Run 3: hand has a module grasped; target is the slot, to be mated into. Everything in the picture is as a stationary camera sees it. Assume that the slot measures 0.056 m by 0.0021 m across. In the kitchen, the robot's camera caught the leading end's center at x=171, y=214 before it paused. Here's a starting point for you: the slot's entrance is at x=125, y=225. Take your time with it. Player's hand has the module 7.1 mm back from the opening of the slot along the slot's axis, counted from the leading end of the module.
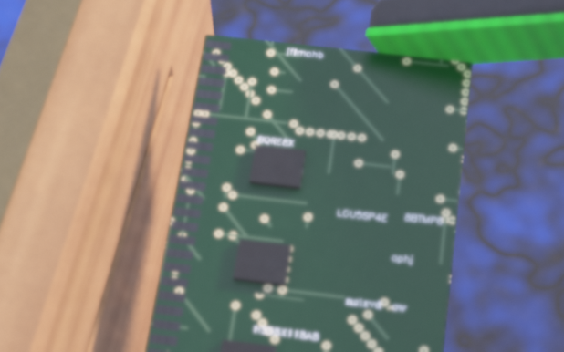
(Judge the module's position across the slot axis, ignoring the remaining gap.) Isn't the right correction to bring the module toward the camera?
No
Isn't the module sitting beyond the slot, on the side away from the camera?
No
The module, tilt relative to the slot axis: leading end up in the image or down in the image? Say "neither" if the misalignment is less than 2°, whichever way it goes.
neither
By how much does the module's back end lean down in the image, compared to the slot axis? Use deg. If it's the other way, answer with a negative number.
-1
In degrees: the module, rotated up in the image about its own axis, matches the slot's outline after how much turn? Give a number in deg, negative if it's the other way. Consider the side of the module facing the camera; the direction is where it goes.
+12
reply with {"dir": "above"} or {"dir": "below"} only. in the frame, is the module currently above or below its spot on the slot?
{"dir": "above"}
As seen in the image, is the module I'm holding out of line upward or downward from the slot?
upward
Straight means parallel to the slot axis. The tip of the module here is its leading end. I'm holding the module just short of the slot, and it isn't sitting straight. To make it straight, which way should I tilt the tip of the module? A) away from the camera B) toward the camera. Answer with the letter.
A
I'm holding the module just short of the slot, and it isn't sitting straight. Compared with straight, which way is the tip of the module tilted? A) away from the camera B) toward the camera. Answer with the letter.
B
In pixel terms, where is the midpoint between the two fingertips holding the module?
x=353, y=234
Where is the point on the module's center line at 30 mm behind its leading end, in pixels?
x=390, y=240
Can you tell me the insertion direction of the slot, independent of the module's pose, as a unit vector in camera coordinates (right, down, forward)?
[-0.98, -0.12, 0.13]
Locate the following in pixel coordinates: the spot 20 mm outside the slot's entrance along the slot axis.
x=266, y=245
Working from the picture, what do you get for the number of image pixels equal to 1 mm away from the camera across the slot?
1.7
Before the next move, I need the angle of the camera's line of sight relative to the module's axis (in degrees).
80°
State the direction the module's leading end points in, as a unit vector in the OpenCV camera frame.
[-0.99, -0.11, 0.10]
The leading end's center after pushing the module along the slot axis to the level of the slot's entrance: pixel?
x=121, y=207
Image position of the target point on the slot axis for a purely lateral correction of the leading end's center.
x=175, y=232
